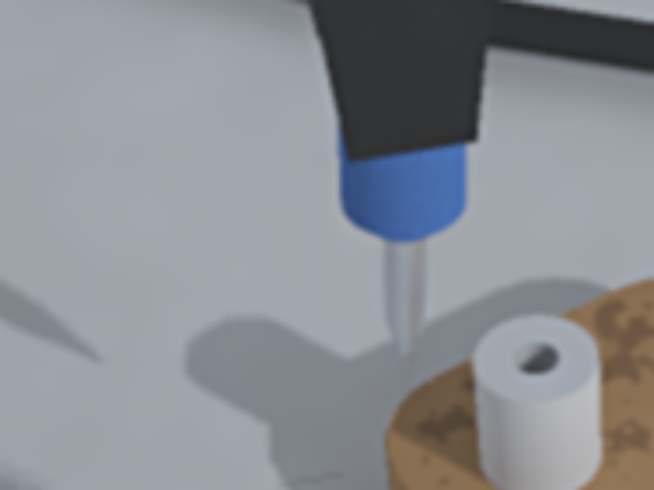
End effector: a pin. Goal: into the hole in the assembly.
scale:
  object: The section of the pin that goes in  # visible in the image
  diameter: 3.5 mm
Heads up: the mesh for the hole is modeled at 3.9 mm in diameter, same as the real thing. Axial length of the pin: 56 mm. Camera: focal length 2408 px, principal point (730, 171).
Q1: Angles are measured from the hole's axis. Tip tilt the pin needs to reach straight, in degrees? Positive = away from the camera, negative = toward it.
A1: +2°
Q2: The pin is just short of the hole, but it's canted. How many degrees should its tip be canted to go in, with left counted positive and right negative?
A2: -3°
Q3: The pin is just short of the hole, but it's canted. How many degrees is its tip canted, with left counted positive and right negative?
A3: +3°
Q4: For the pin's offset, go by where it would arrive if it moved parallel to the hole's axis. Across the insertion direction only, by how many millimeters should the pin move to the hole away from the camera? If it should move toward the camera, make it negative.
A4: +0.9 mm
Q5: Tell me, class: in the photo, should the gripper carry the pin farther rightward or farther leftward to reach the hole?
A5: It should carry it farther rightward.
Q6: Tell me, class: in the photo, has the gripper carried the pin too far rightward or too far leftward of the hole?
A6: It has carried it too far leftward.
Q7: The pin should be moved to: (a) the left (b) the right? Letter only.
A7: b
